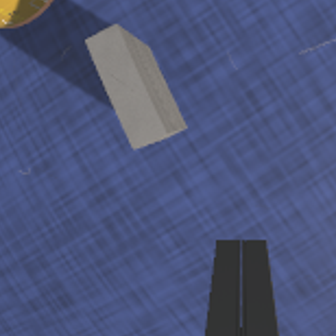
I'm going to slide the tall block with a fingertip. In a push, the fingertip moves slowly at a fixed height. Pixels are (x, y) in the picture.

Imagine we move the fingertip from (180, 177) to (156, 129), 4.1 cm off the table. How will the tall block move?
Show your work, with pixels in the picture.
In the picture, it goes mostly up.
The center of mass is at (142, 90). Projected to the push's height, it's at (136, 88).
The push's line passes through the center of mass.
Pushing up, through the center of mass, slides it with almost no turn.
Answer: It slides along with almost no turn.
